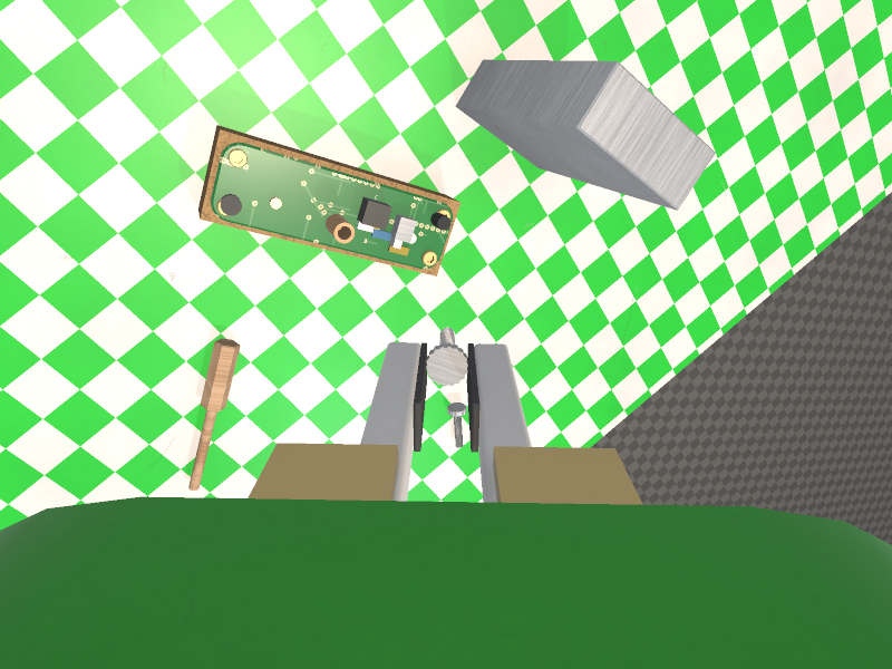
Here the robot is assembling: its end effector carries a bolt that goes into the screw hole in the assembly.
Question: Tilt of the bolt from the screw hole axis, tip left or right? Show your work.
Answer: Tip at (447, 334)
20 mm back along its center line: (447, 361)
If it were straight, that would be at (478, 365)
The difference has a component of 29.7 px left
At about 4.08 px/mm, that's 29.7 / 4.08 = 7.3 mm
Its tail end leans asin(7.3 / 20) = 21° that way, so its tip points right
Answer: right

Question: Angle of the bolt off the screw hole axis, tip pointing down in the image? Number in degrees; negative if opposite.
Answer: 5

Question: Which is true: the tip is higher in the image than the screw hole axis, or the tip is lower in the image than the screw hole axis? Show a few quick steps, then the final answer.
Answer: Tip at (447, 334), screw hole at (344, 233)
Gap along the axis ≈ 89.4 mm
Pushed straight in, it lands at (361, 247)
Its miss has a component of 16.2 px down in the image
Scale that way ≈ 2.64 px/mm
Offset = 16.2 / 2.64 = 6.1 mm
Answer: lower
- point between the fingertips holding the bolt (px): (447, 362)
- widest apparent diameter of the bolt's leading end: 15 px
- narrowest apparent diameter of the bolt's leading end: 15 px
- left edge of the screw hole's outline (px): (337, 233)
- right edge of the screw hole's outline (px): (351, 232)
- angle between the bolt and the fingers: 0°
